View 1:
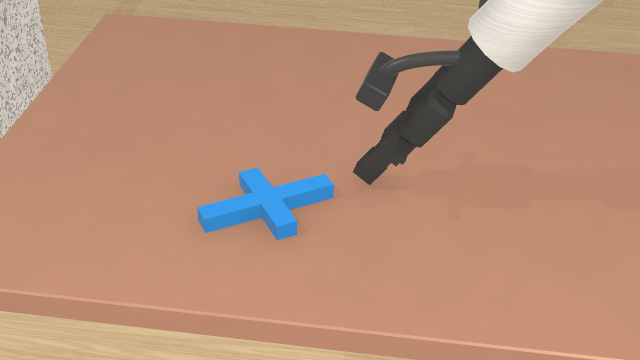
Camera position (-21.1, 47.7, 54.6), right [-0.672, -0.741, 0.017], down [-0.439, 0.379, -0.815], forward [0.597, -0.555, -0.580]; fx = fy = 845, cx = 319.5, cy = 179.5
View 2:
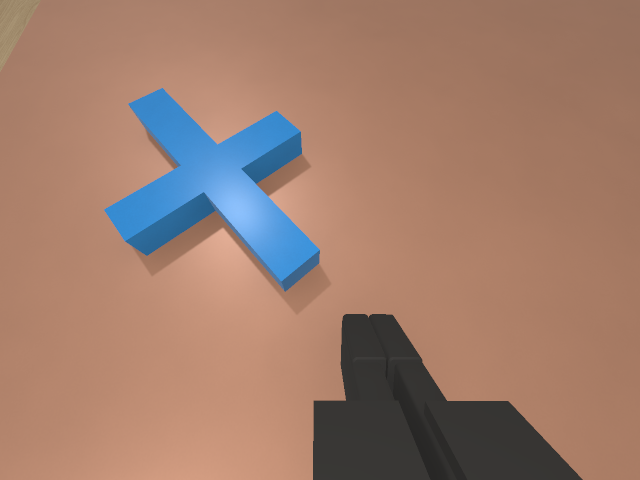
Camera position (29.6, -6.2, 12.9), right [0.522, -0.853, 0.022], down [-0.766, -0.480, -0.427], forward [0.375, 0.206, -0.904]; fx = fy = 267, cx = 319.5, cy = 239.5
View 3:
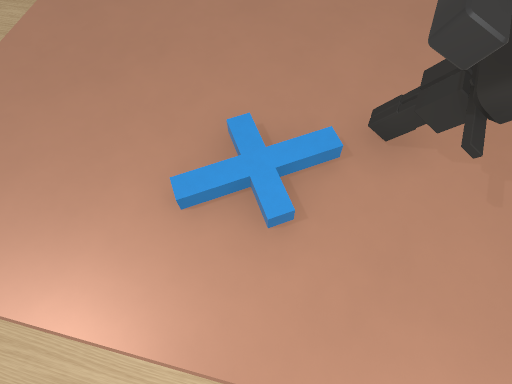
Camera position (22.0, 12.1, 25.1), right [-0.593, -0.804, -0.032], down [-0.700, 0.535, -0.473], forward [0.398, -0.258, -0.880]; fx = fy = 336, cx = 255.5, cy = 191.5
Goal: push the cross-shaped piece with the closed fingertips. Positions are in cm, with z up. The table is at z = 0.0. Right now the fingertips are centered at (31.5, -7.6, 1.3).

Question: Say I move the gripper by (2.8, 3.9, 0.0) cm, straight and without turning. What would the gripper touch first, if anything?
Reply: The cross-shaped piece

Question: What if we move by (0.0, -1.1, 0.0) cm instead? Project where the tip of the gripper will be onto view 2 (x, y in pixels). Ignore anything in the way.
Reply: (391, 356)
